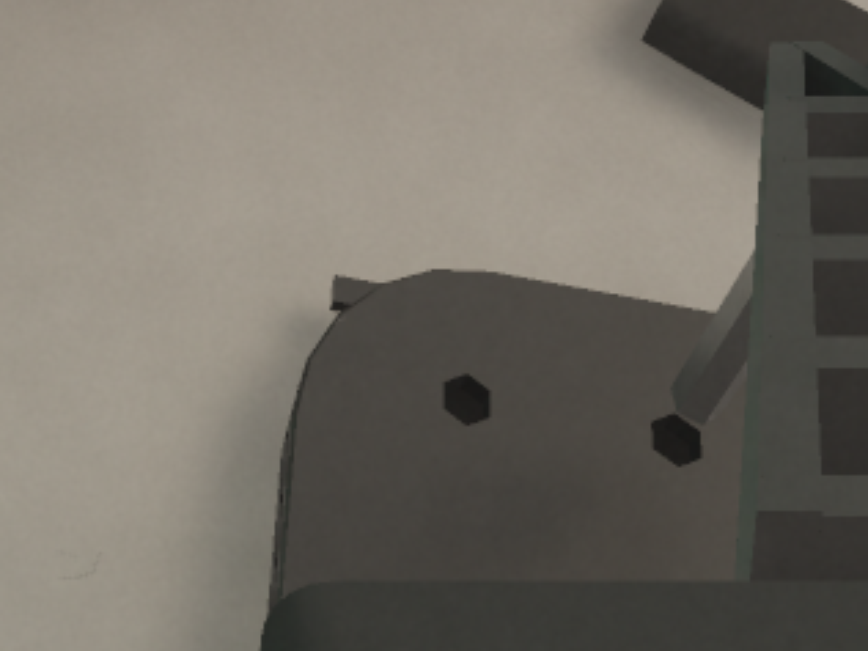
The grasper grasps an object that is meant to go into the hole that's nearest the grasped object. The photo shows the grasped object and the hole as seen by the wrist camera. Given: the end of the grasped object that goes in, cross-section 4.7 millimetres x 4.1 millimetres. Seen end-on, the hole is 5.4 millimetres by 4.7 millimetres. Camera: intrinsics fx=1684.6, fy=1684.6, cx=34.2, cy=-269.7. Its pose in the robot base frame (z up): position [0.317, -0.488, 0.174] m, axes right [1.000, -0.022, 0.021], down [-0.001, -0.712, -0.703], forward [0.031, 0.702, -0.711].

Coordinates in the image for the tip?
(695, 401)

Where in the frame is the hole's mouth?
(676, 439)

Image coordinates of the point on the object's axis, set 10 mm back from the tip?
(726, 352)

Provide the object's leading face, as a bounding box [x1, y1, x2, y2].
[670, 378, 719, 425]

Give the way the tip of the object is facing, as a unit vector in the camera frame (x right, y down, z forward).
[0.00, 0.71, 0.70]

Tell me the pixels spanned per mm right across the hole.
10.2

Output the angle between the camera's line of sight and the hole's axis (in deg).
30

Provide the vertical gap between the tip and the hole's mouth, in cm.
1.19

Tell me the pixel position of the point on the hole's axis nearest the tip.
(713, 388)

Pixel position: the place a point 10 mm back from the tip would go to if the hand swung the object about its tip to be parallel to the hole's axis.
(729, 354)

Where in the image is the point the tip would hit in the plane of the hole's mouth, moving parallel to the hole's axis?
(658, 452)

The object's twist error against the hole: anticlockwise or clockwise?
The twist error is anticlockwise.

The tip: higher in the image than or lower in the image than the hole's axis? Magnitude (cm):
0.13 cm lower

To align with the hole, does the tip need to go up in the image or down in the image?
up

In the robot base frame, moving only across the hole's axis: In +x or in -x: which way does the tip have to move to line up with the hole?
+x

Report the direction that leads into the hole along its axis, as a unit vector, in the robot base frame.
[0.00, 0.00, -1.00]

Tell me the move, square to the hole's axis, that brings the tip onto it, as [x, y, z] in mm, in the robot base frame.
[2.1, 1.2, 0.0]

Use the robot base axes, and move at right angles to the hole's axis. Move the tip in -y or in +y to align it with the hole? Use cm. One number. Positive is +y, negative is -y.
0.12

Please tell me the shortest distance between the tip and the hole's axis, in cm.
0.25
